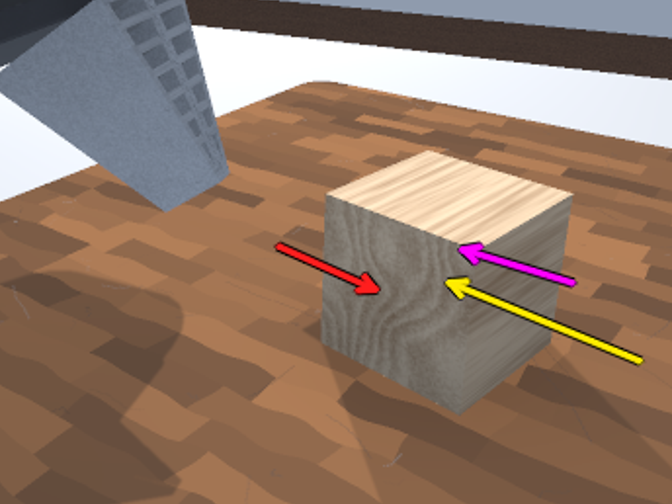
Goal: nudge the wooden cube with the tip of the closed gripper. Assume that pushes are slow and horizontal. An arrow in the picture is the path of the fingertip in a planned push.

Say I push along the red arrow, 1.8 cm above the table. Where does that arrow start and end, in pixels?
From [279, 246] to [375, 289]

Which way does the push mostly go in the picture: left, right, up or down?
right

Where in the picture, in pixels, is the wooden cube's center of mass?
[442, 271]

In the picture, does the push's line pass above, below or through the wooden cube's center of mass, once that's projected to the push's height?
Below it

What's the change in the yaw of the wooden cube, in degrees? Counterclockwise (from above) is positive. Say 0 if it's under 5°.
11
